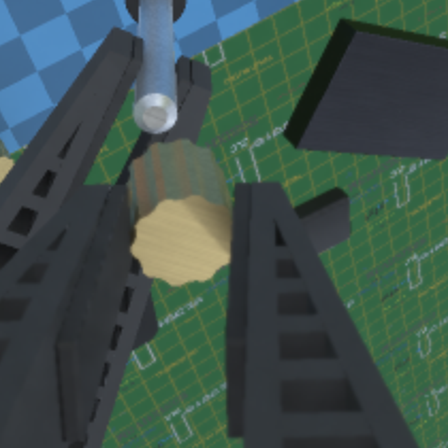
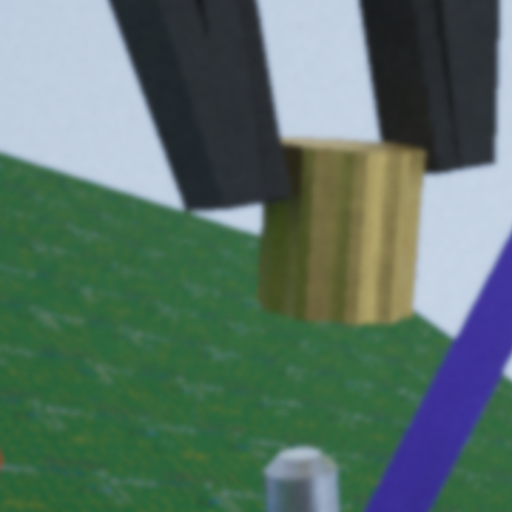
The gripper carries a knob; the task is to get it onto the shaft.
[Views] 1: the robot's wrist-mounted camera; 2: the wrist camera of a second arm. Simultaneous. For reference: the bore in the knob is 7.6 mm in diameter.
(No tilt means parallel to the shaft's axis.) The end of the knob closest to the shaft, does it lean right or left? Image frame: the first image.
It leans left.
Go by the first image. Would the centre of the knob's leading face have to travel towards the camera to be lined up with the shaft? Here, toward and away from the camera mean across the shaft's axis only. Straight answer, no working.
yes
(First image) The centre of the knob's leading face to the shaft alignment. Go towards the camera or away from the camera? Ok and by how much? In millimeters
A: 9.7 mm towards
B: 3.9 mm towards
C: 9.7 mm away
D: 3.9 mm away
B
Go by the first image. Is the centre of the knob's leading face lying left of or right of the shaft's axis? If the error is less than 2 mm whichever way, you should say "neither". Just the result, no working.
right
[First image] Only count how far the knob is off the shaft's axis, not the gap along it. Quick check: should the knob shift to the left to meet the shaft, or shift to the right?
It should shift to the left.
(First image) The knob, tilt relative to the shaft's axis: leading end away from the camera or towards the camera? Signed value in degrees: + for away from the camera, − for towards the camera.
-4
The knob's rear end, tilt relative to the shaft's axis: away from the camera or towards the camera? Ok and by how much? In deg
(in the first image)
away, 4°
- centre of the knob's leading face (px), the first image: (174, 181)
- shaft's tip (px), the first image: (155, 117)
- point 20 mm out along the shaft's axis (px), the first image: (155, 173)
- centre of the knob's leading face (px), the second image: (335, 307)
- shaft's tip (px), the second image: (300, 453)
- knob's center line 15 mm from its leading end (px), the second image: (345, 151)
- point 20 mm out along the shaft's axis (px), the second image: (290, 256)
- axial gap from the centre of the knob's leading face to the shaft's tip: 15.2 mm
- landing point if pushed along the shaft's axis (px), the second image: (341, 459)
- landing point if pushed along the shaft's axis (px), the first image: (173, 138)
